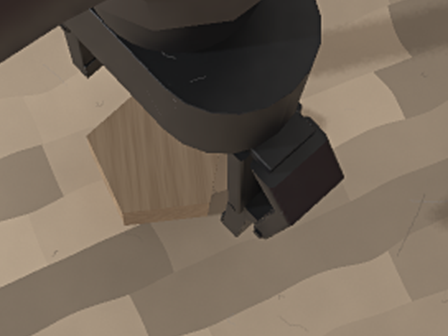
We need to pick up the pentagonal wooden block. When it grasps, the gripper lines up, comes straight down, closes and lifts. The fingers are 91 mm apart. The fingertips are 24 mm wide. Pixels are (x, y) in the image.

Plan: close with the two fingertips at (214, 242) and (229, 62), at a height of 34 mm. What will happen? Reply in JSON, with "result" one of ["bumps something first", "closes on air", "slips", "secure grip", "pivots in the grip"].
{"result": "closes on air"}
